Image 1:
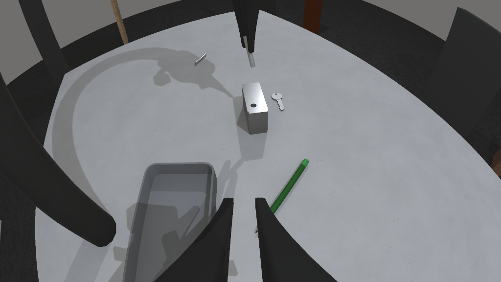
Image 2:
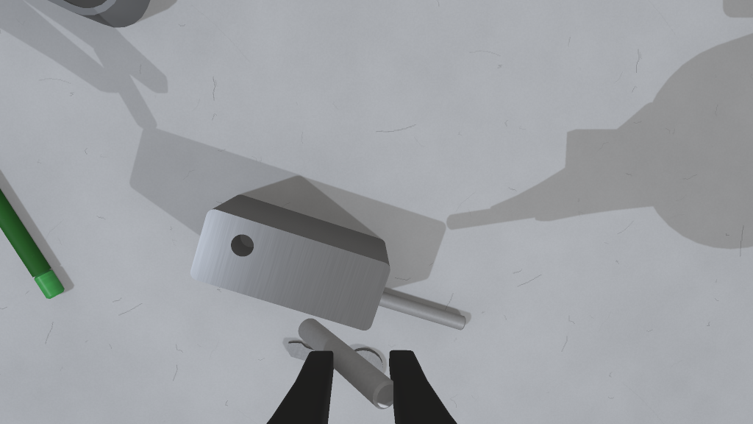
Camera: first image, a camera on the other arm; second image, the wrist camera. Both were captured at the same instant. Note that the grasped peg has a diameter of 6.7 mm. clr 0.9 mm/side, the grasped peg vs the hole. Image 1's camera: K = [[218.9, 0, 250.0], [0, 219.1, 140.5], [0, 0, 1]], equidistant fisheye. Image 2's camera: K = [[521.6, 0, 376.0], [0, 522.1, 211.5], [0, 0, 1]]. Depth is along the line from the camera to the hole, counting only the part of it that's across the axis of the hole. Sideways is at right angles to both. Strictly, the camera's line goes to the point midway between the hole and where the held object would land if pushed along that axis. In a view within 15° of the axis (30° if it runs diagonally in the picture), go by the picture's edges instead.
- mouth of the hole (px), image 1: (253, 105)
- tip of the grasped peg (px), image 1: (253, 67)
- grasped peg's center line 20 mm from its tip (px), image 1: (249, 53)
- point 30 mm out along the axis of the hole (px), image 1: (253, 87)
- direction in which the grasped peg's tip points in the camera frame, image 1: [0.24, 0.89, 0.38]
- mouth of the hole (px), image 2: (242, 245)
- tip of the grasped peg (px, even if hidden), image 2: (308, 328)
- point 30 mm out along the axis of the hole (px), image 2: (220, 267)
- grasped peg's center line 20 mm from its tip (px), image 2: (338, 354)
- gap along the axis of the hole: 42.6 mm
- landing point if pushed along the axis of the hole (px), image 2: (319, 285)
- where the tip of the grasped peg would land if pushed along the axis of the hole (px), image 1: (253, 91)
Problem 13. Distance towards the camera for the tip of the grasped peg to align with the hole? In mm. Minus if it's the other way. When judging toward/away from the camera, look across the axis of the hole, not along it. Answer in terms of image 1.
32.0
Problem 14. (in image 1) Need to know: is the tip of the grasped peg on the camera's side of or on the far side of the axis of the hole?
far side
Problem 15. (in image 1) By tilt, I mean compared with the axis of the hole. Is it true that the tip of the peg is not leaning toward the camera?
No
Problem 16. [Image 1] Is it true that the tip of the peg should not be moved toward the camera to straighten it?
Yes
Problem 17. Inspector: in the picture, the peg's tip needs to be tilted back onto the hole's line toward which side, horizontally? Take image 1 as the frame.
Left
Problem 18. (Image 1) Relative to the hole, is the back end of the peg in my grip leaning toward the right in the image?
No
